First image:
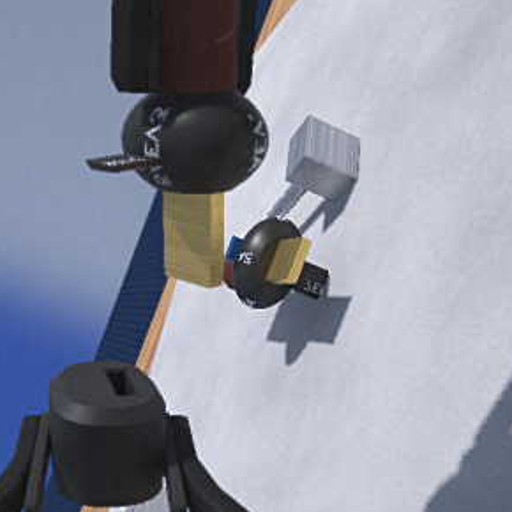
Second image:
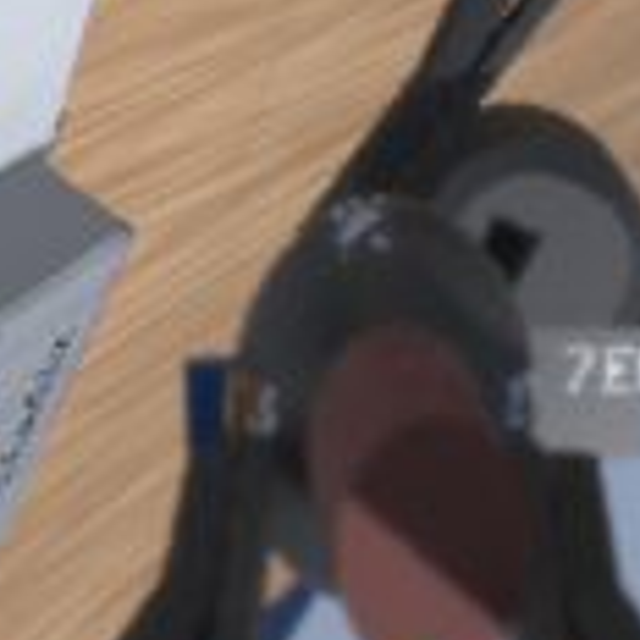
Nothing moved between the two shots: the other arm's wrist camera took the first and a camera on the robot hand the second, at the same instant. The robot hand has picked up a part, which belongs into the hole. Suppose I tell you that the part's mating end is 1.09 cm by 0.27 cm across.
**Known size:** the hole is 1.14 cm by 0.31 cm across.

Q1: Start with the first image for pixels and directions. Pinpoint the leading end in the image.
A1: (193, 280)

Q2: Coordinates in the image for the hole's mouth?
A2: (121, 381)

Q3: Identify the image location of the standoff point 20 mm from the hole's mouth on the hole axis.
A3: (123, 259)

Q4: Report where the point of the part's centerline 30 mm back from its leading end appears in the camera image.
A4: (192, 75)

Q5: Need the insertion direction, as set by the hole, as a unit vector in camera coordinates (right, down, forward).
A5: [0.00, 0.92, 0.39]

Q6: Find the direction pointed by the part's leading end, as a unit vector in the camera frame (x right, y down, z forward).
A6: [0.05, 0.90, 0.42]

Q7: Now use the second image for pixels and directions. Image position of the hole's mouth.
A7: (480, 296)

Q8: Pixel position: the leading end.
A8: (344, 302)

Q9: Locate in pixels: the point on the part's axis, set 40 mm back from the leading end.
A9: (424, 524)

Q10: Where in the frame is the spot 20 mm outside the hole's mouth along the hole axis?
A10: (507, 380)

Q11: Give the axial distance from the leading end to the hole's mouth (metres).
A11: 0.0161 m

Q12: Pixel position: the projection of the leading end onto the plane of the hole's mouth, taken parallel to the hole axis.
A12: (336, 240)

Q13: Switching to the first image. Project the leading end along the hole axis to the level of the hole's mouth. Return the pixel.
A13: (188, 375)

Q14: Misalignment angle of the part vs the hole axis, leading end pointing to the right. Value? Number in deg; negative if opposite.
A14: +3

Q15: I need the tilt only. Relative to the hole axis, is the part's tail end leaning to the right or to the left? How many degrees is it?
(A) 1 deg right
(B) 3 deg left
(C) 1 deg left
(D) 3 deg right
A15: B

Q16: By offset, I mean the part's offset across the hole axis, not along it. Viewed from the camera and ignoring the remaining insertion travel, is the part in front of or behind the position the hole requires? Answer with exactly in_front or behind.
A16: behind

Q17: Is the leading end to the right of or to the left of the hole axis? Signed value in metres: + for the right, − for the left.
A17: +0.0110

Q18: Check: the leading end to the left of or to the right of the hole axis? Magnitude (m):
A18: right, 0.0110 m

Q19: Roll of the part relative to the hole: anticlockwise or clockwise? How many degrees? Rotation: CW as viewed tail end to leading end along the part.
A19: anticlockwise, 26 deg

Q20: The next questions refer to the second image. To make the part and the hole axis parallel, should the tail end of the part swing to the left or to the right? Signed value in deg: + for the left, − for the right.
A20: +4

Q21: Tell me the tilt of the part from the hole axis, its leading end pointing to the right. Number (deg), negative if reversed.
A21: -4
